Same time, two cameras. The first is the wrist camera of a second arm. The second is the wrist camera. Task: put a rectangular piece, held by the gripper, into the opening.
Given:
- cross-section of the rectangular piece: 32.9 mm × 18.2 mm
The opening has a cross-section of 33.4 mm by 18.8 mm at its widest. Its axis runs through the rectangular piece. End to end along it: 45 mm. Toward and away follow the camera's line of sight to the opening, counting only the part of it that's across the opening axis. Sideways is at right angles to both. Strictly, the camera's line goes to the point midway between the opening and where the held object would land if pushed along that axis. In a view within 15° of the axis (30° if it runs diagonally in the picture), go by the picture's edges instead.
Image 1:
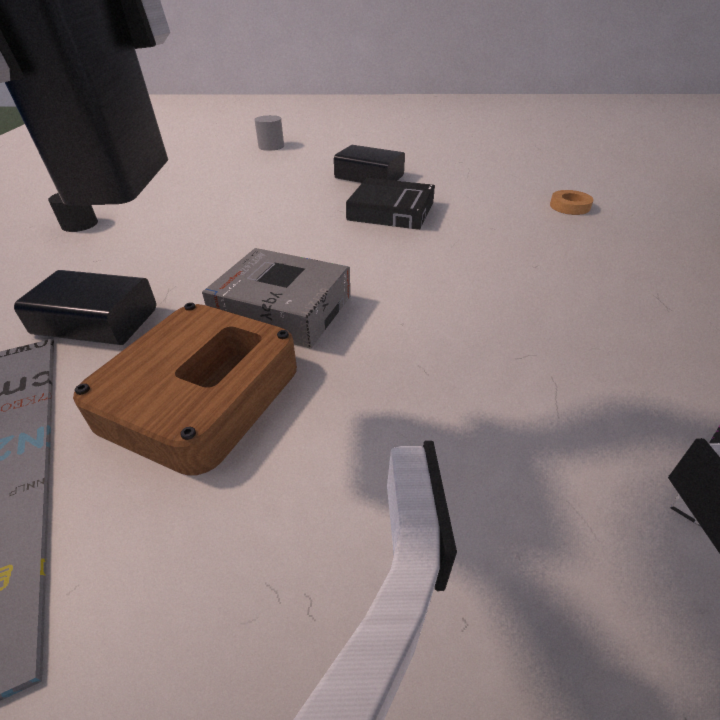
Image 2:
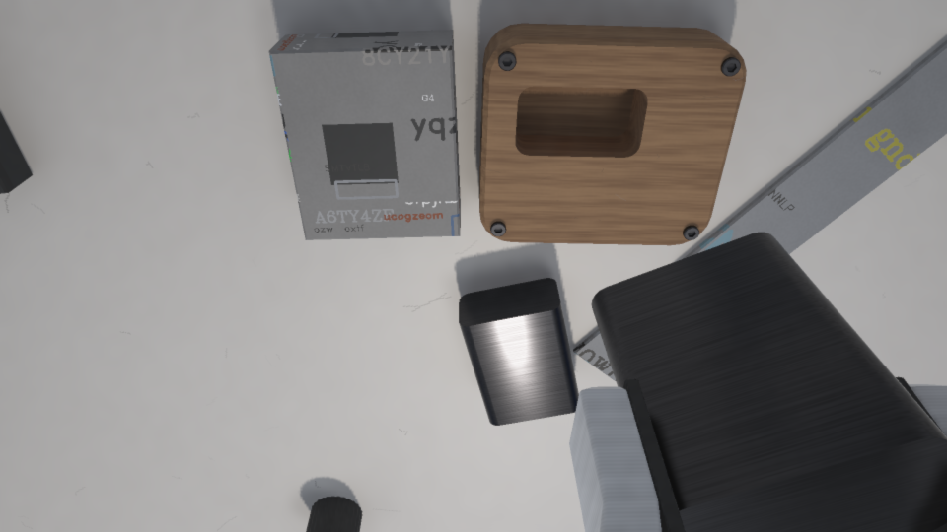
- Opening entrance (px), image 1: (220, 354)
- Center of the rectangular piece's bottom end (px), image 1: (120, 178)
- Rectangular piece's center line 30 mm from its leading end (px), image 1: (69, 46)
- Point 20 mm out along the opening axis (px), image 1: (208, 311)
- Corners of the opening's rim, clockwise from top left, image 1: (170, 375), (227, 324), (265, 336), (211, 390)
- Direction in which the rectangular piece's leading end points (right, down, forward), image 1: [0.03, 0.73, 0.68]
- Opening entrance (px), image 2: (580, 123)
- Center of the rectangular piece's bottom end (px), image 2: (689, 300)
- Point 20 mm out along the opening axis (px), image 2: (592, 152)
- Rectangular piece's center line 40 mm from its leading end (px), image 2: (791, 484)
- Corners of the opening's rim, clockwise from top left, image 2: (518, 85), (650, 89), (638, 157), (514, 155)
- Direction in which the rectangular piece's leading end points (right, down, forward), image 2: [-0.04, -0.54, 0.84]
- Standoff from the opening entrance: 69 mm
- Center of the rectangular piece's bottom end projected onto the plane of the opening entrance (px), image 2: (616, 151)
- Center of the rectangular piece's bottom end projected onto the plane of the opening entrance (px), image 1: (185, 365)

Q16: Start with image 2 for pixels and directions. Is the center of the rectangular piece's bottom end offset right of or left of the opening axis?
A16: Right

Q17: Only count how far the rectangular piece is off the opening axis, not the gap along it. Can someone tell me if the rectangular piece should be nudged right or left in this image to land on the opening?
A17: It should be nudged left.

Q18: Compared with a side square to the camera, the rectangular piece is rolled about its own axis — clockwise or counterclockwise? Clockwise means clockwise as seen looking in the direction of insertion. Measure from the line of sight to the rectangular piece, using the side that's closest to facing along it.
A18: Clockwise

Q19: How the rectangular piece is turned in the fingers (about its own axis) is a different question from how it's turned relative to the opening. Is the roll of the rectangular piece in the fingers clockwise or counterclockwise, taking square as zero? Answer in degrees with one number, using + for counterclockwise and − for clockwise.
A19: 25

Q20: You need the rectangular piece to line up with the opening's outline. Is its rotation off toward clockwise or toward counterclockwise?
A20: It's off toward counterclockwise.

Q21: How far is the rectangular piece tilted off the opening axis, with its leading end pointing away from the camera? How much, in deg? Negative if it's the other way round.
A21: -1

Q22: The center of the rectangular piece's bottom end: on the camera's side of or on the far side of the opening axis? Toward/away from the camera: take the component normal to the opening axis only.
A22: Far side

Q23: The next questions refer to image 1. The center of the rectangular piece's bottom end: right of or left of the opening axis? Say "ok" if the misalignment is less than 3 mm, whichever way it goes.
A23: Left

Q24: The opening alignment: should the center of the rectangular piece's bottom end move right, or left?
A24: Right

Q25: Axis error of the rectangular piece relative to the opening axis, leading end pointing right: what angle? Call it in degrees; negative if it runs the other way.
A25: 2
